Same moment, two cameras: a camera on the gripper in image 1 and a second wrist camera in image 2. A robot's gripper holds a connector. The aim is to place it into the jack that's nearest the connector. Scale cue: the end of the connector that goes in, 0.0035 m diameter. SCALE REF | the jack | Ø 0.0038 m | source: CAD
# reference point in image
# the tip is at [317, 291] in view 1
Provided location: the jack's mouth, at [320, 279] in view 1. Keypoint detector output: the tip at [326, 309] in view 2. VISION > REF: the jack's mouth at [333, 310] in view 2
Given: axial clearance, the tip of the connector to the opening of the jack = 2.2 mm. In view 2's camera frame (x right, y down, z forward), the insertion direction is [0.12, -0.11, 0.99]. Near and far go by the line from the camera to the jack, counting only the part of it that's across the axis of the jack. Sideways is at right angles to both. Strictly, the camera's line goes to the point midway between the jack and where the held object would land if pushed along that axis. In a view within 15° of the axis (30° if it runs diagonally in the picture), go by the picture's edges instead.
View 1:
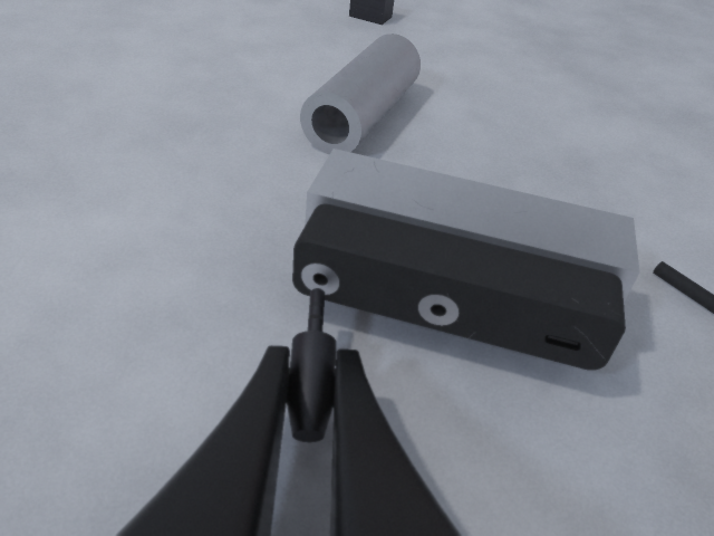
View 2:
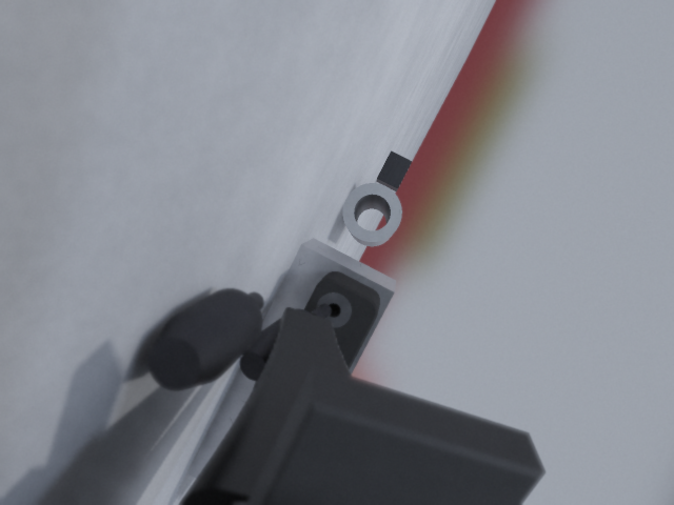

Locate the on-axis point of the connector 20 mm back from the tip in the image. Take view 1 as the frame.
[312, 366]

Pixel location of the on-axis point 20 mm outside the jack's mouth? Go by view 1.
[291, 338]

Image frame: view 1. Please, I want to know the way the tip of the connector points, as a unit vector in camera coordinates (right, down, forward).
[0.02, -0.79, 0.61]

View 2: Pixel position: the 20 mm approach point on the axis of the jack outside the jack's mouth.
[322, 327]

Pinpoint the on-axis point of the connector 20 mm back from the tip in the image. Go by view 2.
[289, 337]

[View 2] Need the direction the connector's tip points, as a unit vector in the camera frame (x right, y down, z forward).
[0.40, -0.24, 0.88]

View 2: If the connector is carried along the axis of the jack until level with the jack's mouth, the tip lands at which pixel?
[327, 307]

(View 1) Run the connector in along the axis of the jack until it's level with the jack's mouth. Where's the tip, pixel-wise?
[320, 285]

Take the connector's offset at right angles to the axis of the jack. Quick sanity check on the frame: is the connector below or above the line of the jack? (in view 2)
Above

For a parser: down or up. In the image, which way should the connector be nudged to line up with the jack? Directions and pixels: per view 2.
down

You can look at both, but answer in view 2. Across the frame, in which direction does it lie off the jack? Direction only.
left

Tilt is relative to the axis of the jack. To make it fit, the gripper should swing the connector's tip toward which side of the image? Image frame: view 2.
Left

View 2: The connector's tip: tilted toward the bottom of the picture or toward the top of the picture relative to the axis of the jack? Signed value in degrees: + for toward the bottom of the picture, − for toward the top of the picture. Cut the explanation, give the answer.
-8.4
